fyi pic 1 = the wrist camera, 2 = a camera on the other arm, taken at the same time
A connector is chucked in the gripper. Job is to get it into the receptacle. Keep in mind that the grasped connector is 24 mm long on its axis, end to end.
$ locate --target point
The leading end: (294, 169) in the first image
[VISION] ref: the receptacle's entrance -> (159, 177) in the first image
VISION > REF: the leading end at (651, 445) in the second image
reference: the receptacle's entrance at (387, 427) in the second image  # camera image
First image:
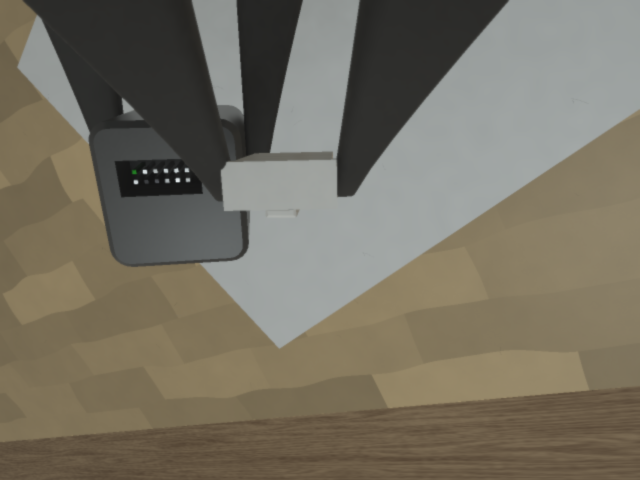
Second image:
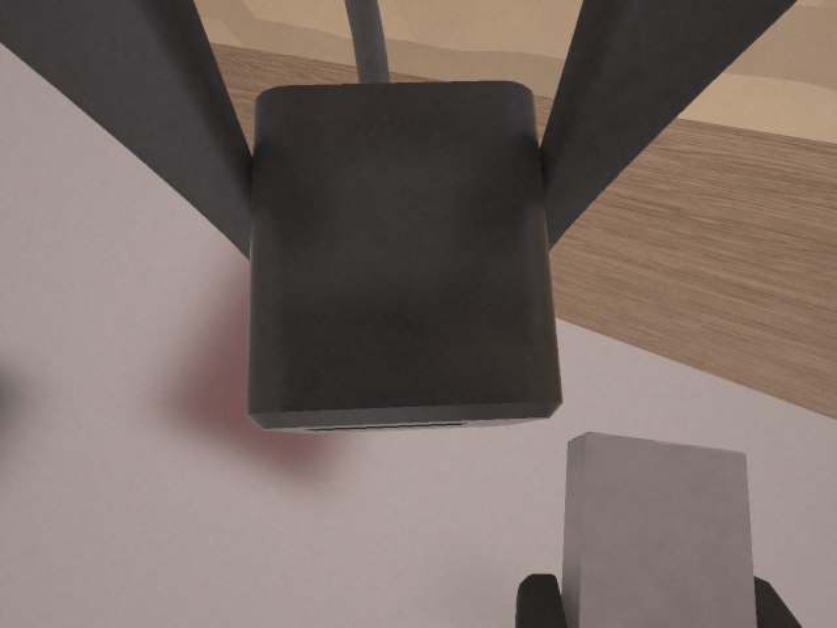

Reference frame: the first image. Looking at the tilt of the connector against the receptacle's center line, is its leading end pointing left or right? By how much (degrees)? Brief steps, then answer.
Leading end at (294, 169)
20 mm back along its center line: (282, 182)
If it were straight, that would be at (305, 197)
The difference has a component of 22.4 px left
At about 6.57 px/mm, that's 22.4 / 6.57 = 3.4 mm
Its back end leans asin(3.4 / 20) = 10° that way, so its leading end points right
Answer: Right, 10°

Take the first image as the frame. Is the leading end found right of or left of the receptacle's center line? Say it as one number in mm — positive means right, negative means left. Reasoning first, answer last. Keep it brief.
Leading end at (294, 169), receptacle at (159, 177)
Gap along the axis ≈ 2.8 mm
Pushed straight in, it lands at (293, 166)
Its miss has a component of 134.4 px right
Scale that way ≈ 5.14 px/mm
Offset = 134.4 / 5.14 = 26.1 mm
Answer: +26.1

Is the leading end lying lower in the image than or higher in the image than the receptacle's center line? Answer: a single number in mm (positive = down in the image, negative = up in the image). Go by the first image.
-1.5

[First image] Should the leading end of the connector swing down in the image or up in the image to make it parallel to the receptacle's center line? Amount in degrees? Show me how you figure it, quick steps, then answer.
Leading end at (294, 169)
20 mm back along its center line: (282, 182)
If it were straight, that would be at (305, 197)
The difference has a component of 15.4 px up in the image
At about 6.39 px/mm, that's 15.4 / 6.39 = 2.4 mm
Its back end leans asin(2.4 / 20) = 7° that way, so its leading end points down in the image
Answer: Up, 7°
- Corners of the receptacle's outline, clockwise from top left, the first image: (114, 161), (199, 158), (202, 193), (121, 197)
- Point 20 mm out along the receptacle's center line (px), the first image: (133, 208)
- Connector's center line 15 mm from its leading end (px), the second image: (653, 612)
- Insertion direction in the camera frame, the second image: [-0.04, -0.98, 0.22]
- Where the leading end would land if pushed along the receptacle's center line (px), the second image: (648, 416)

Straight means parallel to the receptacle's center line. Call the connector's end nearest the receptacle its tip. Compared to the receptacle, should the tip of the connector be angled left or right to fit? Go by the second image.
Left.
